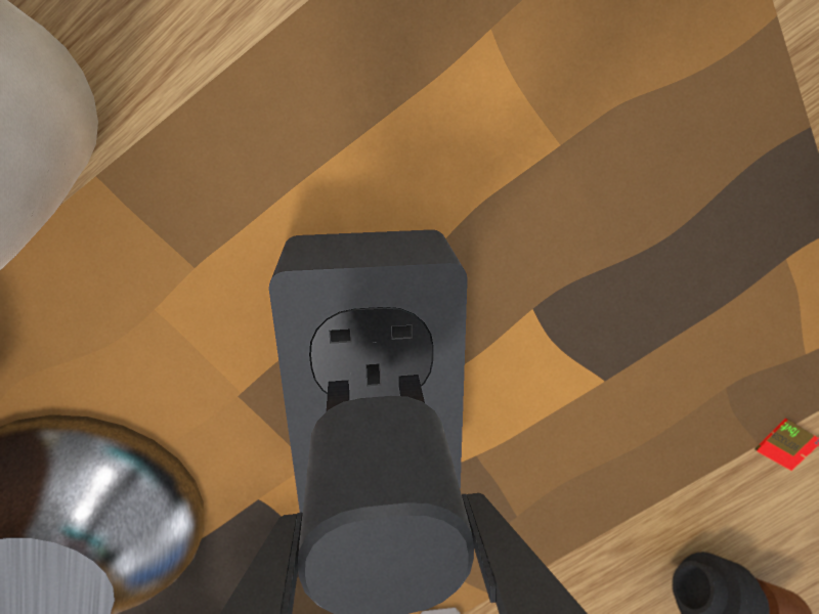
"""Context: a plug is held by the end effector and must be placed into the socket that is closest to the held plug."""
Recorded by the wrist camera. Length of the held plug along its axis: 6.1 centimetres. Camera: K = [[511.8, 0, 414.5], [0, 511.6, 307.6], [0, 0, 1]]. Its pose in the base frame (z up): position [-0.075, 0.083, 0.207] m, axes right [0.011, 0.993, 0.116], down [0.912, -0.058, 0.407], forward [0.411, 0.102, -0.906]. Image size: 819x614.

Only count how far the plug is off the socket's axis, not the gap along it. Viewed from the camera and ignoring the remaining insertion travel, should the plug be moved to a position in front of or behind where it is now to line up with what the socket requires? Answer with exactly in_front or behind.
in_front
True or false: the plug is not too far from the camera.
False
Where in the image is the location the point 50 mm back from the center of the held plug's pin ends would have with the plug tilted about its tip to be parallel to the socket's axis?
(385, 530)
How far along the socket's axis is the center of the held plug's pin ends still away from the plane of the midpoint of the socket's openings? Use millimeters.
25.0 mm
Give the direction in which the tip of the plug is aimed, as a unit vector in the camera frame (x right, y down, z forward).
[-0.12, -0.41, 0.91]
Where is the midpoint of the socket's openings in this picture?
(372, 357)
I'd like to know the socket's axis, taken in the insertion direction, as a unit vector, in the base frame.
[0.00, 0.00, -1.00]
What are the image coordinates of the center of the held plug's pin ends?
(375, 407)
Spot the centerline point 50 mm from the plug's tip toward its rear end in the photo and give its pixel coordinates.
(385, 530)
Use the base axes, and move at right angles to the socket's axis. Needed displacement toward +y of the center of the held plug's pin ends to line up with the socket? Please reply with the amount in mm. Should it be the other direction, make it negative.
0.3
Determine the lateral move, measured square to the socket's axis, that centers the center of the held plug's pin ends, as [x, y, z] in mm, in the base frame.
[-4.4, 0.3, 0.0]
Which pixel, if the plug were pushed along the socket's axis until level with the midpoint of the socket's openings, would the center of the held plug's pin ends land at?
(372, 367)
